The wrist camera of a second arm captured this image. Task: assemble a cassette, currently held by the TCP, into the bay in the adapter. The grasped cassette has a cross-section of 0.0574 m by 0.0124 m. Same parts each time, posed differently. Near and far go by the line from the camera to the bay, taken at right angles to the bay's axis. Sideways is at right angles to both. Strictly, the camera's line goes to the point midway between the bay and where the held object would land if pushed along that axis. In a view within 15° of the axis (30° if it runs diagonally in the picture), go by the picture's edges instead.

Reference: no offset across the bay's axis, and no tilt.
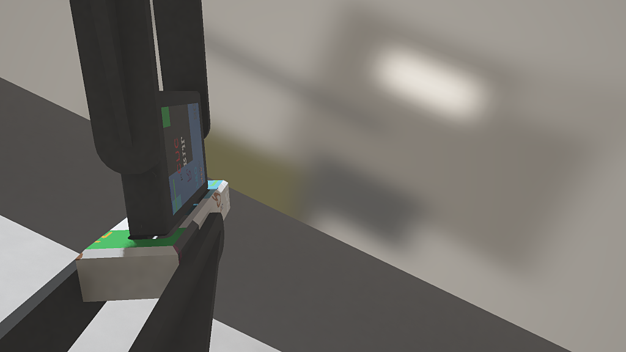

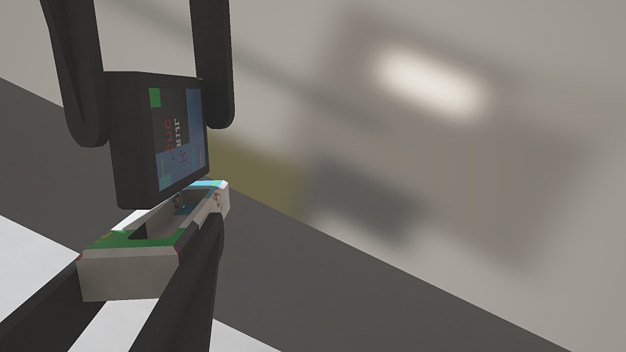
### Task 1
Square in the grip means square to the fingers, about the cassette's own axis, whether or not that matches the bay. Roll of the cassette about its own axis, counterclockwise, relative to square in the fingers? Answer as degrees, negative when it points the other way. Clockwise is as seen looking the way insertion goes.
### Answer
25
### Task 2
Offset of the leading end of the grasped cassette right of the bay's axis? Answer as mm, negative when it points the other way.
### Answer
-0.9
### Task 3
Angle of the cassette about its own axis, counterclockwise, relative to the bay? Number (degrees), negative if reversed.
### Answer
-7

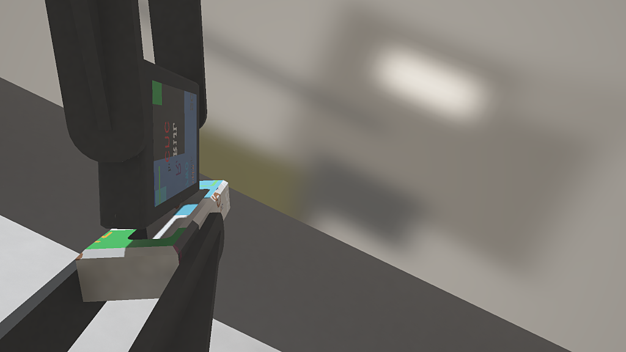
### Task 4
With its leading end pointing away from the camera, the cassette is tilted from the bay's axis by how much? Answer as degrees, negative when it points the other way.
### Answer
-4
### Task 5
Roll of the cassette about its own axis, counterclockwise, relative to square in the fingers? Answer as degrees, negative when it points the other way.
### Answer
0
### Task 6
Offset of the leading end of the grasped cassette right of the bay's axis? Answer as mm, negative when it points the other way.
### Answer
-5.2
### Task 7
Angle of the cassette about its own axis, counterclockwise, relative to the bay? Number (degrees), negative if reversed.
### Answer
0

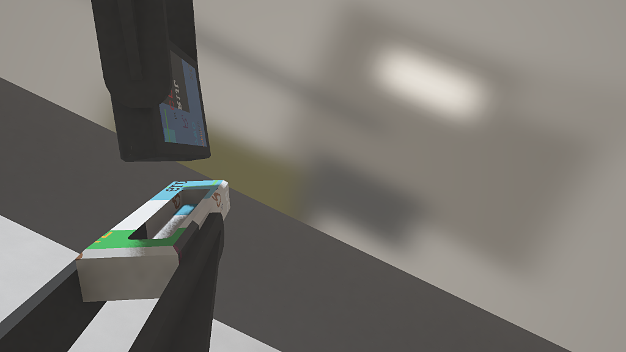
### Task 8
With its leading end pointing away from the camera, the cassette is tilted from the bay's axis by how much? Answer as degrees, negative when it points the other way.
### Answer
-13
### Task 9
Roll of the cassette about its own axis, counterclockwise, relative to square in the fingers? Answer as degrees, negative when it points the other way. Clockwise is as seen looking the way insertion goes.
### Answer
-9
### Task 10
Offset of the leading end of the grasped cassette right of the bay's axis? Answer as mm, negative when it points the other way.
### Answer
1.4
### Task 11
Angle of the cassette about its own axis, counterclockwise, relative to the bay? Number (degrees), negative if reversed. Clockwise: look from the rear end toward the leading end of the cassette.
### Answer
-3

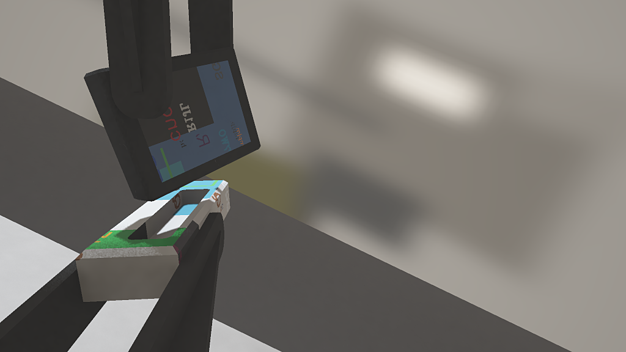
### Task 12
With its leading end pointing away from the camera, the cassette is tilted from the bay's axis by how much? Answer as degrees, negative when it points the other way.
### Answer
2
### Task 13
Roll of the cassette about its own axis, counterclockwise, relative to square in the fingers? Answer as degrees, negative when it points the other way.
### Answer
-30
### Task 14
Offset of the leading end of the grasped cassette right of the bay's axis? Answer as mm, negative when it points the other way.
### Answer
12.4
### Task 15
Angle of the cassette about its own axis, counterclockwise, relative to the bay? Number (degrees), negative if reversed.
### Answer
-39

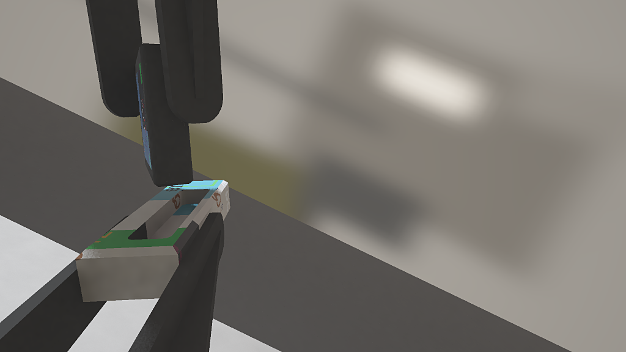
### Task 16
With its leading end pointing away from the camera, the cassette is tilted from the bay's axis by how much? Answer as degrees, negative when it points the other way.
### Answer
-3
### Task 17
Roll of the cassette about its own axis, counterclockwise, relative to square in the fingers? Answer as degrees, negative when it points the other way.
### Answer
-19
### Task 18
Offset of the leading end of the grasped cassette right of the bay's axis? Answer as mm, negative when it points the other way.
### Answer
-2.4
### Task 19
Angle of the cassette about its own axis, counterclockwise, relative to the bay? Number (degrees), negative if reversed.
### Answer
24
